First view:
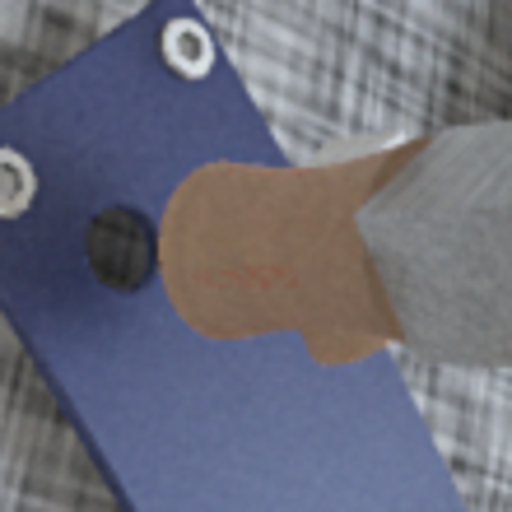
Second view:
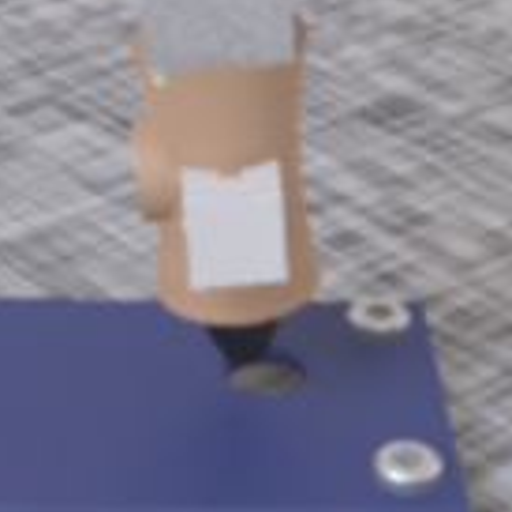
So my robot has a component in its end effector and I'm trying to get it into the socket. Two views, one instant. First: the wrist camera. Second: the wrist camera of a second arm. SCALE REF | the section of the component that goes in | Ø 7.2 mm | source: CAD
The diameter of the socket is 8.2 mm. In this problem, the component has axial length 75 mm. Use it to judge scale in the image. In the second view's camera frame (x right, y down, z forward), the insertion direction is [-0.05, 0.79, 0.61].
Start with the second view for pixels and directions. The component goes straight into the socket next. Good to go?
No. Swing the component's rear end 6.3 degrees to the right, pivoting on its leading end. Shift the component 2 mm to the right and 2 mm away from the viewer. Then slide it straight in.
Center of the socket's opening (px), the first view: [124, 248]
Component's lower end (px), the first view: [170, 253]
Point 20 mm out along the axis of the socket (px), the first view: [254, 217]
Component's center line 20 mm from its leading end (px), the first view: [317, 247]
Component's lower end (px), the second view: [244, 356]
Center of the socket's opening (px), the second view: [266, 369]
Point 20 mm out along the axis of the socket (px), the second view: [276, 187]
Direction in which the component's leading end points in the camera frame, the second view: [0.06, 0.79, 0.61]
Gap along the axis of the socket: 3 mm
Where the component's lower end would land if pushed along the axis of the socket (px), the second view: [243, 381]
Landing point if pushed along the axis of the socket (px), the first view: [152, 256]

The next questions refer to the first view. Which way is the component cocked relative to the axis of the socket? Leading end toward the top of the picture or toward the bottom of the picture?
Up

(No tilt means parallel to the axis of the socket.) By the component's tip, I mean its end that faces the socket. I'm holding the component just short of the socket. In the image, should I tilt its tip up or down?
Down

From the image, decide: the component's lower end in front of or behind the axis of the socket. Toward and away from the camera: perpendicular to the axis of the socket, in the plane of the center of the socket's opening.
Behind

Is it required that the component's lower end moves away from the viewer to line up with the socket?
No
